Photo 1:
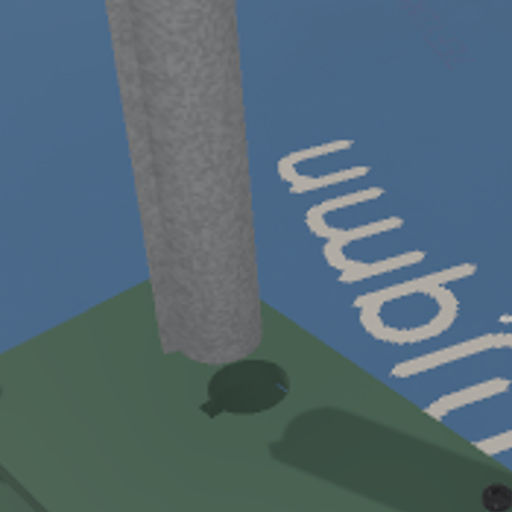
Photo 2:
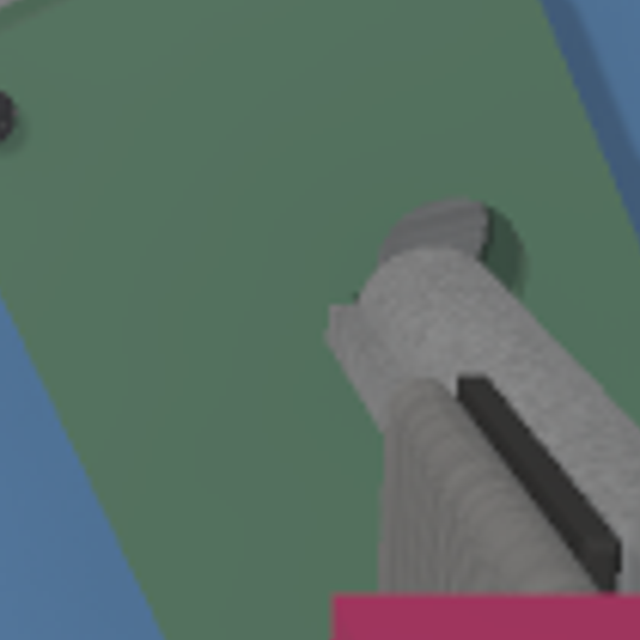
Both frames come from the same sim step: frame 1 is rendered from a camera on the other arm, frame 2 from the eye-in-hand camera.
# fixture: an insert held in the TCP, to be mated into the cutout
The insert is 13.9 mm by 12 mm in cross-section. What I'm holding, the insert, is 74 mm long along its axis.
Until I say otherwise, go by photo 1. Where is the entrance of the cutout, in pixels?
(248, 386)
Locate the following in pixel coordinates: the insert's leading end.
(219, 336)
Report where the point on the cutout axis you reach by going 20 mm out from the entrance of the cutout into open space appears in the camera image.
(232, 279)
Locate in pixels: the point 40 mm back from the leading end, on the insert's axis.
(188, 74)
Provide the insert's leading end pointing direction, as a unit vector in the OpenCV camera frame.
[-0.07, 0.75, 0.66]
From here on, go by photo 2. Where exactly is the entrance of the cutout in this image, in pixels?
(451, 273)
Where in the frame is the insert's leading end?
(429, 323)
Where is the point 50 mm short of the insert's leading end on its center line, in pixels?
(569, 500)
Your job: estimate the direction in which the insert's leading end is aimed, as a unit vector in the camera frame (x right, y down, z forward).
[0.00, -0.31, 0.95]
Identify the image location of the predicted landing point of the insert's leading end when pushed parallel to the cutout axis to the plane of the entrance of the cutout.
(411, 292)
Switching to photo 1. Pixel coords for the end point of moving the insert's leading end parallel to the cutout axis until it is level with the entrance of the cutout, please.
(230, 398)
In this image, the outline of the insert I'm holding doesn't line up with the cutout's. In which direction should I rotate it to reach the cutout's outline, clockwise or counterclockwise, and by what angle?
Counterclockwise, 26°.
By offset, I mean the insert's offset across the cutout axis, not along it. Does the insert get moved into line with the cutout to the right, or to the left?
right
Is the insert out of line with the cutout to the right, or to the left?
left
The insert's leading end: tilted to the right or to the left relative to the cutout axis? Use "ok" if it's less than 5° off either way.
ok
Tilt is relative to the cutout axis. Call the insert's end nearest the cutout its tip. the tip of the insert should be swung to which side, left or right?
right
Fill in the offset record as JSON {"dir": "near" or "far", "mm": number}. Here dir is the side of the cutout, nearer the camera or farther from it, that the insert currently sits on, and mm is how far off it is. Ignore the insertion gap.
{"dir": "near", "mm": 2.0}
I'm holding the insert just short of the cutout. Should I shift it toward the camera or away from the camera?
I should shift it away from the camera.
